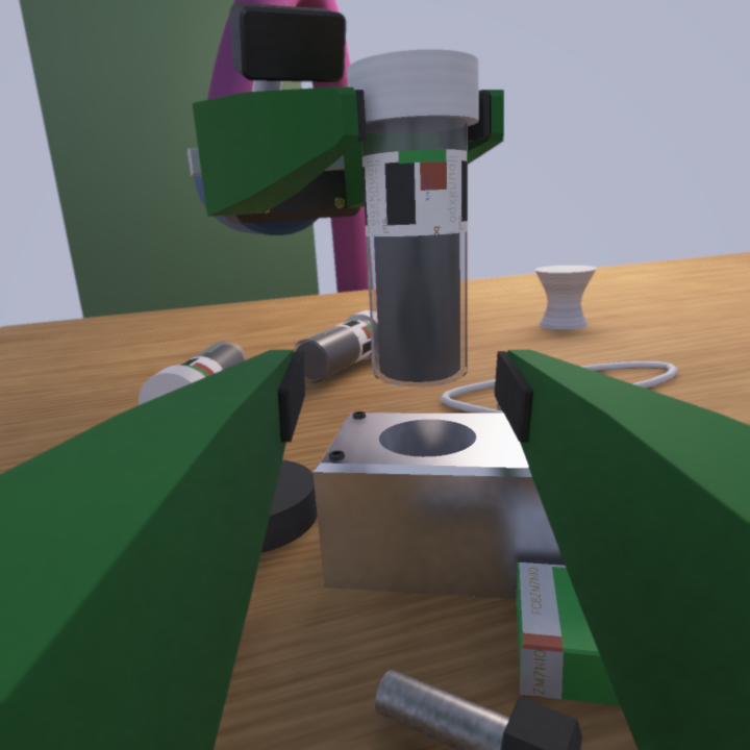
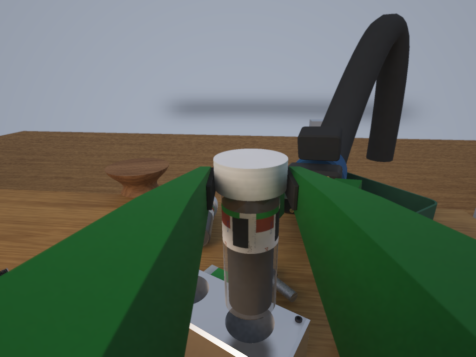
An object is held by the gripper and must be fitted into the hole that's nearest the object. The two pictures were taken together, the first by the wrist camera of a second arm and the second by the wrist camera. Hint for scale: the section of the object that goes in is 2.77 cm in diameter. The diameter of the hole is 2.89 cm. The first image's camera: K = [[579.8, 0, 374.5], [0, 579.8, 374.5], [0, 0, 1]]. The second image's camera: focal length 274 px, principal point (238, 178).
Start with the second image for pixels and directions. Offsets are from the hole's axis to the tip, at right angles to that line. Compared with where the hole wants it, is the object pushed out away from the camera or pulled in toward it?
Pulled in

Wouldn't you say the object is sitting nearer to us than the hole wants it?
Yes

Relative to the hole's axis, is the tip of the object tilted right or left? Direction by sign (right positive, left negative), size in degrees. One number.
+1

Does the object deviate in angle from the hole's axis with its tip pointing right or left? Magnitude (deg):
1° right
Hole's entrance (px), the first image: (427, 436)
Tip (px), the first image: (420, 374)
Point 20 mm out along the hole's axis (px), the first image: (425, 371)
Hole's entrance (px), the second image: (249, 320)
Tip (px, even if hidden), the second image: (250, 300)
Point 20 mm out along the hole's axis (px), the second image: (250, 293)
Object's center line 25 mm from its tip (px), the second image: (250, 262)
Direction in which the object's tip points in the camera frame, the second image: [0.01, 0.94, 0.34]
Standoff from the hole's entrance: 18.4 mm
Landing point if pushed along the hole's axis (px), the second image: (249, 326)
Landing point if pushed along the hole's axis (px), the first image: (422, 432)

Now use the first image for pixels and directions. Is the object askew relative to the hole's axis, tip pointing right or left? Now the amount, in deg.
1° left
